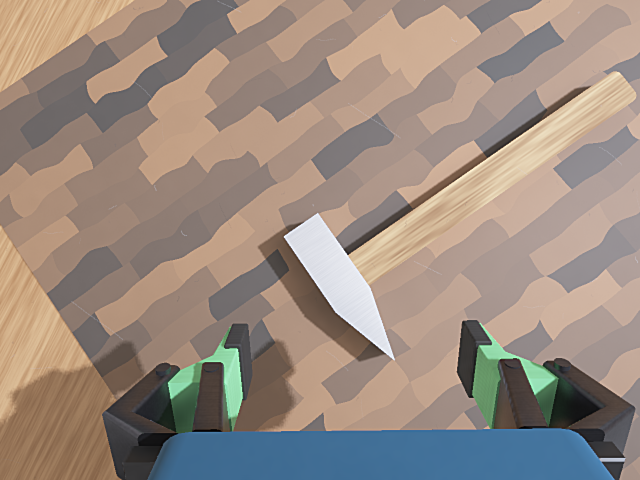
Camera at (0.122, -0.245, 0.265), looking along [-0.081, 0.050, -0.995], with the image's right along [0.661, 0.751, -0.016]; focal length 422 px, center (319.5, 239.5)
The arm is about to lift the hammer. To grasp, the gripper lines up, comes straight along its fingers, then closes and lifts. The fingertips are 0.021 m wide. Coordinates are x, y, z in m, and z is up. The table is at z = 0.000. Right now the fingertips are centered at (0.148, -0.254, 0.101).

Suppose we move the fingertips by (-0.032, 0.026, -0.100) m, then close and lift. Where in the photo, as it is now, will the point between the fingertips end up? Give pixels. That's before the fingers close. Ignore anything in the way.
(340, 255)

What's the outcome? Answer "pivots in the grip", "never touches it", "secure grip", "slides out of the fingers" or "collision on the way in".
collision on the way in
